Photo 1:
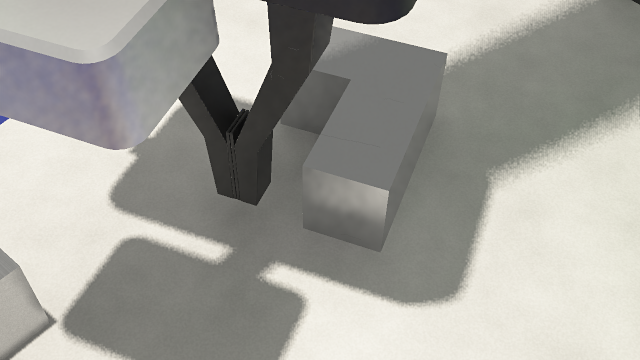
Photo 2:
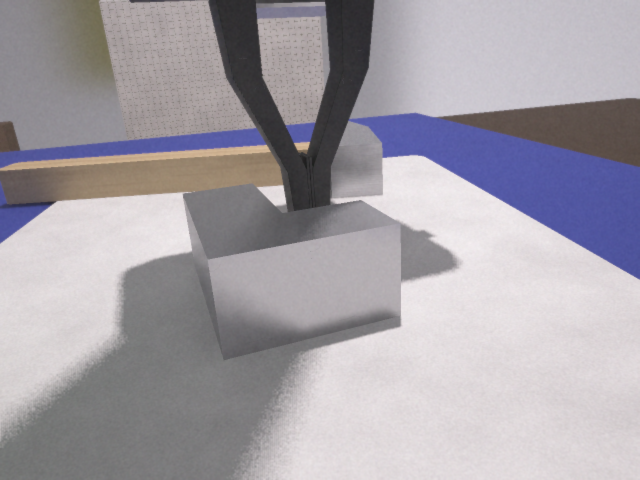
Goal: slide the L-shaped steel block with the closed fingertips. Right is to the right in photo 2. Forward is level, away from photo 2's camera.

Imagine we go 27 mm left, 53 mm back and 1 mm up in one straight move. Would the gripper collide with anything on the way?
Yes.
